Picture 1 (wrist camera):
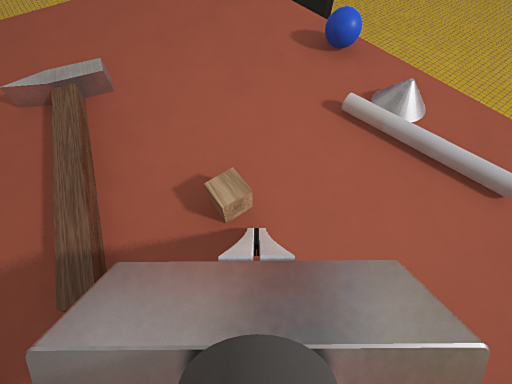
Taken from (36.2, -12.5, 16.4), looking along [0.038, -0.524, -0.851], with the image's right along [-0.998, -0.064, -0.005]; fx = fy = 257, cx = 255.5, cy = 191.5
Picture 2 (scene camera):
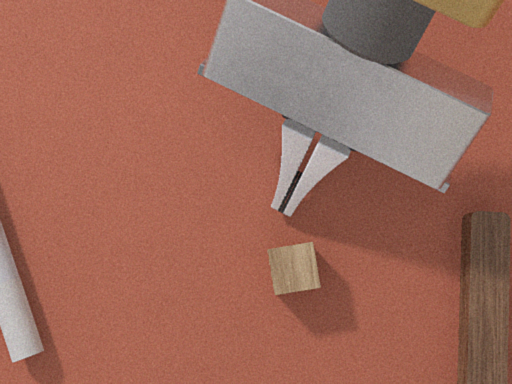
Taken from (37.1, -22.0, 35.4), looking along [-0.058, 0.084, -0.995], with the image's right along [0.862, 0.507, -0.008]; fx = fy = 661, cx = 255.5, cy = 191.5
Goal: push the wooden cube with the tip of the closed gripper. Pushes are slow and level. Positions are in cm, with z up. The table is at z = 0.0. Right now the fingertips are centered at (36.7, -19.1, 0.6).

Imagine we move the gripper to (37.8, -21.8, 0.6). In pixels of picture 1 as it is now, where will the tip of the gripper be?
(244, 197)

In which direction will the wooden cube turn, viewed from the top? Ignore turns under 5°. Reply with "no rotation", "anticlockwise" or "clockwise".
anticlockwise
